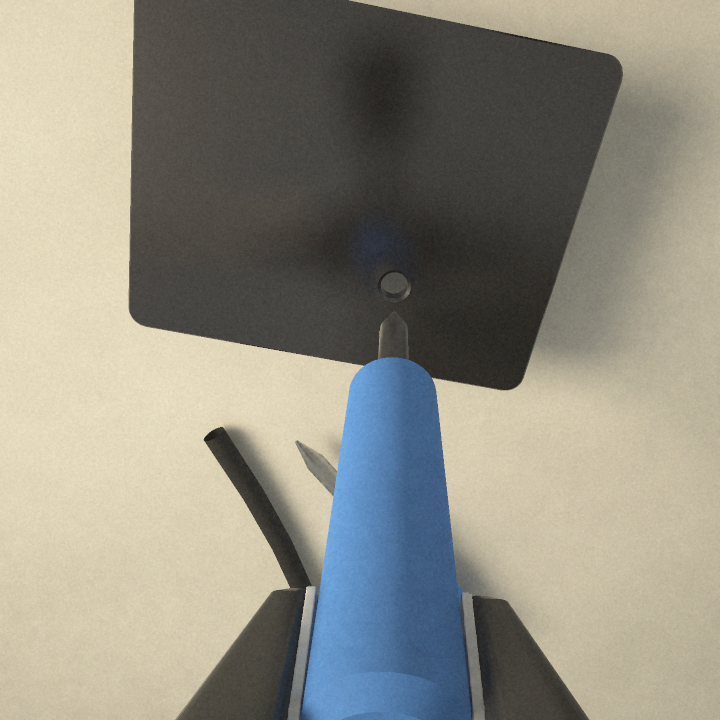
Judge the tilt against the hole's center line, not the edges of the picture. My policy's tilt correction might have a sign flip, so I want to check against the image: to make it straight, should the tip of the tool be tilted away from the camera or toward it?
The tip should be tilted away from the camera.
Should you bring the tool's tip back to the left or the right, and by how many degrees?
The left, 2°
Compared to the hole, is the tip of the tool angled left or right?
Right.
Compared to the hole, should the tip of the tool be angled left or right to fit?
Left.
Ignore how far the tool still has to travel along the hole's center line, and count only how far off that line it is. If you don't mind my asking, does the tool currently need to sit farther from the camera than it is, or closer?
closer
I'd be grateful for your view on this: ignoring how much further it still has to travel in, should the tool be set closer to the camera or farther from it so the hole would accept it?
closer
